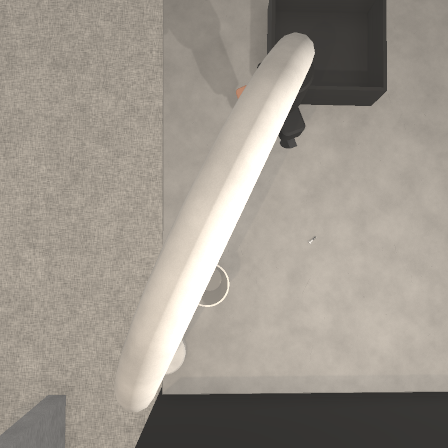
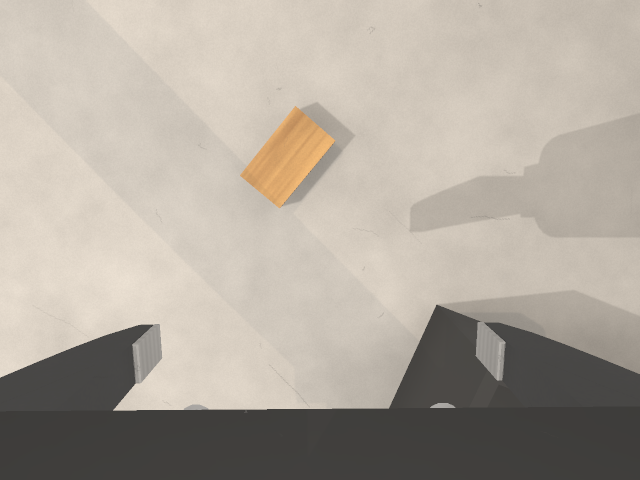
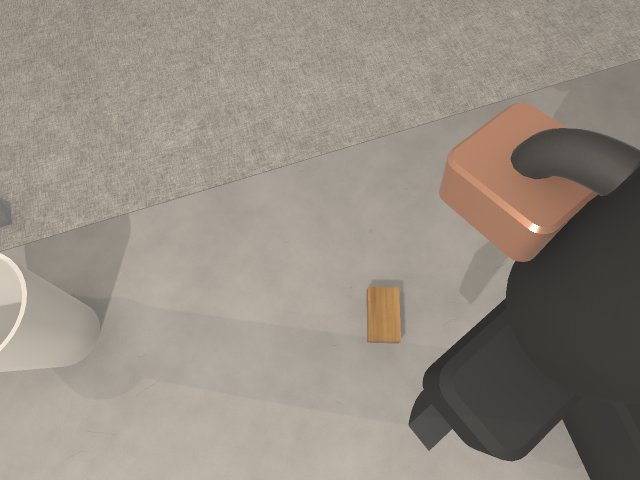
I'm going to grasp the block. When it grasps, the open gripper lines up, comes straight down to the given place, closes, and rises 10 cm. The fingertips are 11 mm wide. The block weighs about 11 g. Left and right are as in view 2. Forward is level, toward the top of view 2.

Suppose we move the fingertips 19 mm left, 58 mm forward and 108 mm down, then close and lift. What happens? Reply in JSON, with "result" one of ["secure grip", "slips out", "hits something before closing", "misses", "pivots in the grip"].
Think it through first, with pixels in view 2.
Open fingertips: (196, 157) and (368, 156)
Their height above the table: 8 mm
Way in: clear.
The fingers overlap it by 6 mm from their tips.
Width at the pads: 40 mm
Once gripped, the pads press on it about 10° from head-on.
Weight: about 11 g
Center of mass: (288, 158), 2 mm horizontally from the middle of where it's gripped
The pads can hold that.
Answer: {"result": "secure grip"}

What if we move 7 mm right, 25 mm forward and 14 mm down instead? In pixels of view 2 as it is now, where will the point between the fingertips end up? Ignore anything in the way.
(341, 246)

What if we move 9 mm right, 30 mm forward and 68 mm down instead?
(339, 214)

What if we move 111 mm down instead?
(318, 260)
